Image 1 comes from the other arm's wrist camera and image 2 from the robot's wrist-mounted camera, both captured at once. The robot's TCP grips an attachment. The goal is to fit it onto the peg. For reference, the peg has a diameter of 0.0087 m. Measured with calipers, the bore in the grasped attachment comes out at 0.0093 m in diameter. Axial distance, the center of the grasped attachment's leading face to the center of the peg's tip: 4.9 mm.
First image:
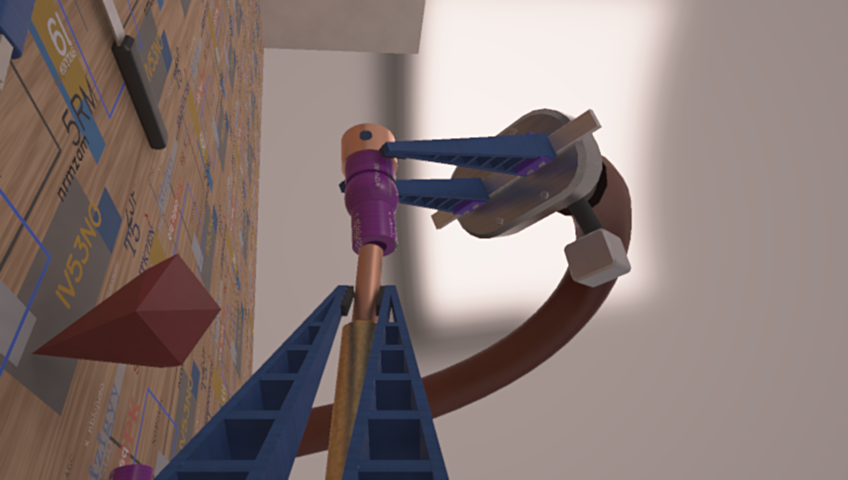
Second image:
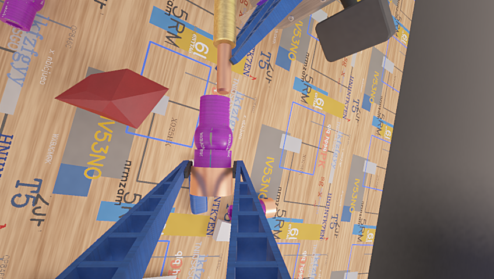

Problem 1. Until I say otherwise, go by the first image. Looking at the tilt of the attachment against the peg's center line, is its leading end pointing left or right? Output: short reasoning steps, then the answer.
Leading end at [374, 247]
50 mm back along its center line: [368, 149]
If it were straight, that would be at [382, 154]
The difference has a component of 14.0 px left
At about 2.29 px/mm, that's 14.0 / 2.29 = 6.1 mm
Its rear end leans asin(6.1 / 50) = 7° that way, so its leading end points right
Answer: right

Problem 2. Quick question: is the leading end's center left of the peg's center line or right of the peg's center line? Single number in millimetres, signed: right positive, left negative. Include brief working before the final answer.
Leading end at [374, 247], peg at [371, 248]
Gap along the axis ≈ 4.9 mm
Pushed straight on, it lands at [374, 258]
Its miss has a component of 3.5 px right
Scale that way ≈ 2.76 px/mm
Offset = 3.5 / 2.76 = 1.3 mm
Answer: 1.3

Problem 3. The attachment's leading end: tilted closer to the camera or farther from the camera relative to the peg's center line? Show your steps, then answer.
Leading end at [374, 247]
50 mm back along its center line: [368, 149]
If it were straight, that would be at [382, 154]
The difference has a component of 3.8 px closer to the camera
At about 1.67 px/mm, that's 3.8 / 1.67 = 2.3 mm
Its rear end leans asin(2.3 / 50) = 3° that way, so its leading end points farther from the camera
Answer: farther

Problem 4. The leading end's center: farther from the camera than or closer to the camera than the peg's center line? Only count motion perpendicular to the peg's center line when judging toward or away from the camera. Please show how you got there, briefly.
The first image: leading end at [374, 247], peg at [371, 248]
The second image: leading end at [215, 98], peg at [223, 92]
Let g be the gap along the axis, d the offset away from the first image's camera, and s the offset to the right in the first image
s ≈ 1.3 mm
In the first image it looks 0.7 mm out along the axis: 0.83 g - 0.56 d = 0.7
In the second image it looks -4.7 mm across the axis (right is positive): -0.87 d + 0.49 s = -4.7
Solving: g = 5.0 mm, d = 6.1 mm
Answer: farther
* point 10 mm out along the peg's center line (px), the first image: [373, 226]
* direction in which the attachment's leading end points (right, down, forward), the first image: [0.11, 0.84, -0.52]
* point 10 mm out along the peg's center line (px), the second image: [223, 109]
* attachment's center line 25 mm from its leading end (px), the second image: [213, 141]
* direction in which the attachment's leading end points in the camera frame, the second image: [0.03, -1.00, 0.06]
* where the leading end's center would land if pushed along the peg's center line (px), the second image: [215, 89]

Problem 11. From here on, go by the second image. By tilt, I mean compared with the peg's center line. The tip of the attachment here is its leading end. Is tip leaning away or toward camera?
toward
